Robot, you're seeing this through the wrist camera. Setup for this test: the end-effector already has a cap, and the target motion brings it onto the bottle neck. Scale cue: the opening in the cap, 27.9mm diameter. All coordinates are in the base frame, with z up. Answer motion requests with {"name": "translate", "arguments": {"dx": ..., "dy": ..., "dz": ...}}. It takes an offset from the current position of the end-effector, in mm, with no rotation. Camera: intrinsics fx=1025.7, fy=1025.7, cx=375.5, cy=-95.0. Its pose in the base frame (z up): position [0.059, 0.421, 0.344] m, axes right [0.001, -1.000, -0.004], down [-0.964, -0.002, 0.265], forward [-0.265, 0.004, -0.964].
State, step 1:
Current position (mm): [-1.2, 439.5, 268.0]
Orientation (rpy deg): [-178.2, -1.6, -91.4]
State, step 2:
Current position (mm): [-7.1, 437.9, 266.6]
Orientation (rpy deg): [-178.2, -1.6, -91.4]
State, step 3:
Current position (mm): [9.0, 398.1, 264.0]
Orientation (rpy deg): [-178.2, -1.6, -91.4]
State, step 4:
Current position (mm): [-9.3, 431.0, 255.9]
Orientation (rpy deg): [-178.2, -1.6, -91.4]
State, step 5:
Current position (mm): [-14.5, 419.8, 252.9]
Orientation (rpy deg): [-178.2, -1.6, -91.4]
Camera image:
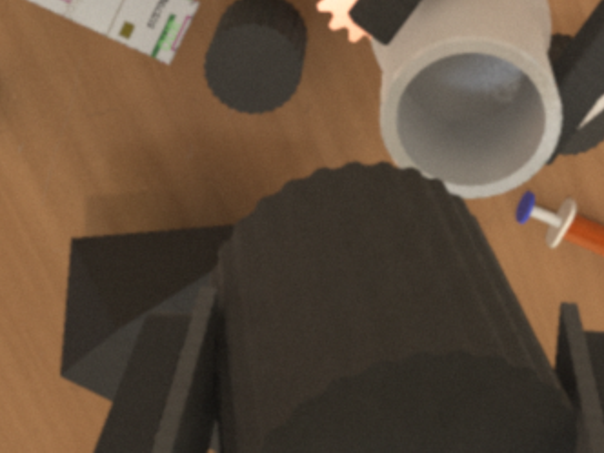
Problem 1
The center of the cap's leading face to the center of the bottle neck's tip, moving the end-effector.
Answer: {"name": "translate", "arguments": {"dx": 5.5, "dy": -16.2, "dz": -30.1}}
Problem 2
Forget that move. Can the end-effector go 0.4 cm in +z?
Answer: {"name": "translate", "arguments": {"dx": 0.0, "dy": 0.0, "dz": 4.0}}
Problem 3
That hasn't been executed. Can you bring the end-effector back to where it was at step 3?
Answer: {"name": "translate", "arguments": {"dx": 23.5, "dy": -21.7, "dz": 11.1}}
